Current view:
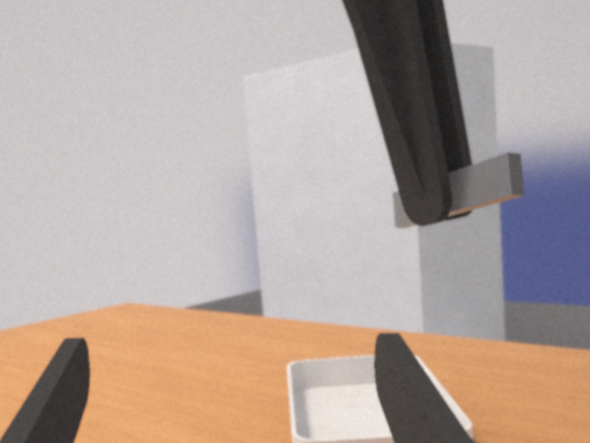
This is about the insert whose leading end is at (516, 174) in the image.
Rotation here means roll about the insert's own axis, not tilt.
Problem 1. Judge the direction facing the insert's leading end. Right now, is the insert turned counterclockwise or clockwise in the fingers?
clockwise
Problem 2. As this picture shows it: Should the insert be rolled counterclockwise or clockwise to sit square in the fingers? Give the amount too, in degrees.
11.6° counterclockwise
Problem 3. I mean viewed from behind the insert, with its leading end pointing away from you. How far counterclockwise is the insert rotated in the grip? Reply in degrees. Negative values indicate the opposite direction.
+11.6
